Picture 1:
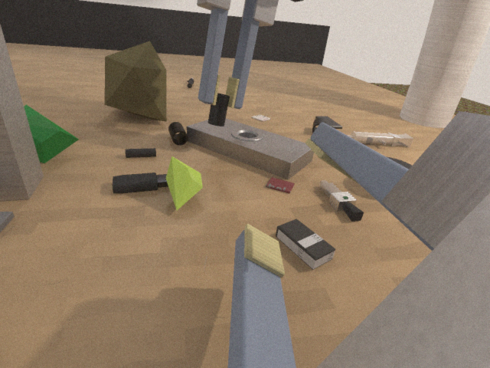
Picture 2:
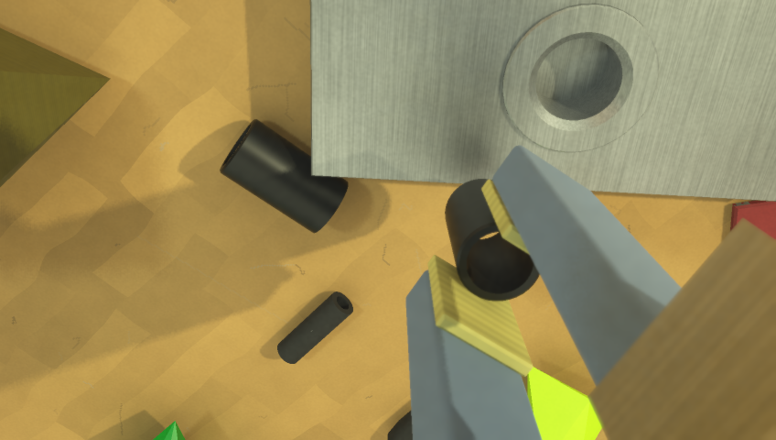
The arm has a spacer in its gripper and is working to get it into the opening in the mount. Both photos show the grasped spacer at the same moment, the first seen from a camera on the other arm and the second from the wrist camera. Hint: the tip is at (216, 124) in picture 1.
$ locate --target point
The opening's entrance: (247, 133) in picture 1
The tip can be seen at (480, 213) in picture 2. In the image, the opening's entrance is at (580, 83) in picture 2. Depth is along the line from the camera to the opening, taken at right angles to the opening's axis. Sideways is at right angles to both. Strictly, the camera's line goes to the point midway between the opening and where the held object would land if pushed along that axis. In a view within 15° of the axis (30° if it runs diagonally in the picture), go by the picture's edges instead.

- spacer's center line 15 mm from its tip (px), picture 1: (219, 107)
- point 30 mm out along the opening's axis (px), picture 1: (250, 102)
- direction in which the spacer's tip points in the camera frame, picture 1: [-0.21, 0.92, 0.34]
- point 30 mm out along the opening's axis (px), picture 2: (619, 145)
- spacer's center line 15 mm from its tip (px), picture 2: (490, 238)
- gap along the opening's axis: 10.5 mm
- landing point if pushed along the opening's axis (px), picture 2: (476, 189)
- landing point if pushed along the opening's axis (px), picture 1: (215, 135)

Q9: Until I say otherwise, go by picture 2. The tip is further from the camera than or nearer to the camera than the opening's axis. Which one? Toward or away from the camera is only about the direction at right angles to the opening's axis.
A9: further

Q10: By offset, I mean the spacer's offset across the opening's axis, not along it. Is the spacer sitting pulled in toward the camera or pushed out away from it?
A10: Pushed out away from the camera, 15.0 mm.

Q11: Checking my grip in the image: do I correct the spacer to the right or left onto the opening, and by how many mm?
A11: Right, 28.1 mm

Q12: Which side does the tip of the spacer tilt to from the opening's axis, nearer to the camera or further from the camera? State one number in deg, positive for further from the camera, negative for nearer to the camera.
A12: 10

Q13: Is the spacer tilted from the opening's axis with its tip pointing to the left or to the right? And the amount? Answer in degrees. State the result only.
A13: 6 degrees left

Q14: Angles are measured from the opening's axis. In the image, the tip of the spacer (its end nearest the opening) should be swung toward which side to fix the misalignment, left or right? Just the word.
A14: right
